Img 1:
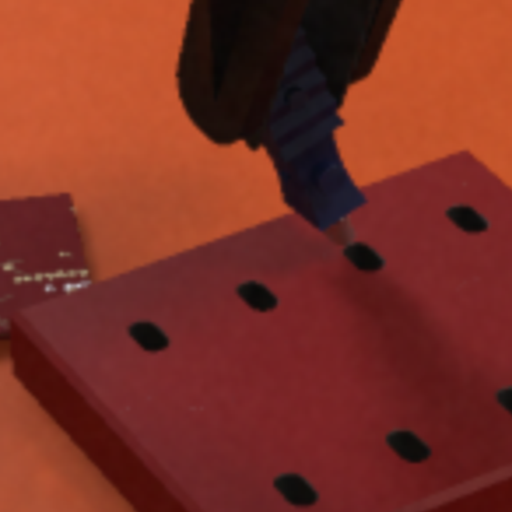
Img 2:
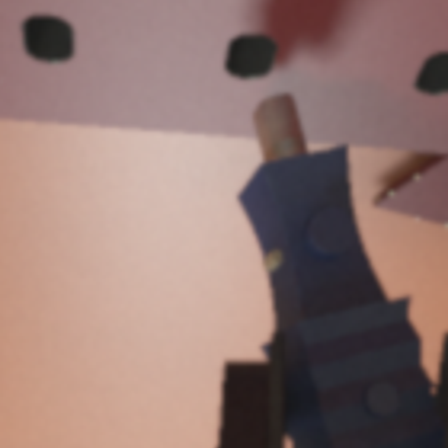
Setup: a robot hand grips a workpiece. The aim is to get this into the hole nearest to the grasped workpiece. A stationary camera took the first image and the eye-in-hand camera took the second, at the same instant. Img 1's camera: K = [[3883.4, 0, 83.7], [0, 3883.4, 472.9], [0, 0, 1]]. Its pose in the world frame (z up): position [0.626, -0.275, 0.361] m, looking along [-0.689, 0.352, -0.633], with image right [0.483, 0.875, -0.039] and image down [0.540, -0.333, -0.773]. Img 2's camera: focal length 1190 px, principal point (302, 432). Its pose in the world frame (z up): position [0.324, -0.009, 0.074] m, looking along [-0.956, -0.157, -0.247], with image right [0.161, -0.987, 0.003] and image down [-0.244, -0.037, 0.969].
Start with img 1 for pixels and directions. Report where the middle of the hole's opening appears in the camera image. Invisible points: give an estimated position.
(363, 257)
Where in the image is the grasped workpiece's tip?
(340, 235)
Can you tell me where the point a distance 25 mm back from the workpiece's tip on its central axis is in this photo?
(280, 105)
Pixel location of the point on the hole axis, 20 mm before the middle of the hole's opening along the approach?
(364, 147)
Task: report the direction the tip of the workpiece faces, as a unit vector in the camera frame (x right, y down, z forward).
[0.39, 0.73, 0.56]
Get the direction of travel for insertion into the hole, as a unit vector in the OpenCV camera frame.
[0.04, 0.77, 0.63]
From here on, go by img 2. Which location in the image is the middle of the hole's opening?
(250, 57)
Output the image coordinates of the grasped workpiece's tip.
(272, 105)
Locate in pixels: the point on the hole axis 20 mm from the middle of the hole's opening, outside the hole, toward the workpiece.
(248, 254)
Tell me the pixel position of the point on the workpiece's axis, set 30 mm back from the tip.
(353, 406)
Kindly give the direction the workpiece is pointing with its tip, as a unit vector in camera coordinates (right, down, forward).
[-0.26, -0.97, -0.01]
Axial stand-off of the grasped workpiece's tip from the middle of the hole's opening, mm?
3.3 mm
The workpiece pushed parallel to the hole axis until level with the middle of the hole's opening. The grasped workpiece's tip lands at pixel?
(272, 74)
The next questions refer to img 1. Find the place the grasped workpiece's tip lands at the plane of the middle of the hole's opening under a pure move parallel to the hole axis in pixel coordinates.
(340, 253)
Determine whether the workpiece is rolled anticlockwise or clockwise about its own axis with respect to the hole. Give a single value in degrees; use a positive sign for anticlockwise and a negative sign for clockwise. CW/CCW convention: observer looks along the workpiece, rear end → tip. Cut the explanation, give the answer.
-2.5
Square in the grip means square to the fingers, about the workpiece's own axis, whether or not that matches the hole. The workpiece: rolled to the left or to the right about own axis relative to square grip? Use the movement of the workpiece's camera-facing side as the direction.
left
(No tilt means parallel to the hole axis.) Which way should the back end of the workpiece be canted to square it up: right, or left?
It should be canted right.
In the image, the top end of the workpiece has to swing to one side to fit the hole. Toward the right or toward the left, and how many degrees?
Toward the right, 20.8°
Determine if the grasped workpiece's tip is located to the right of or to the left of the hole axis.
left
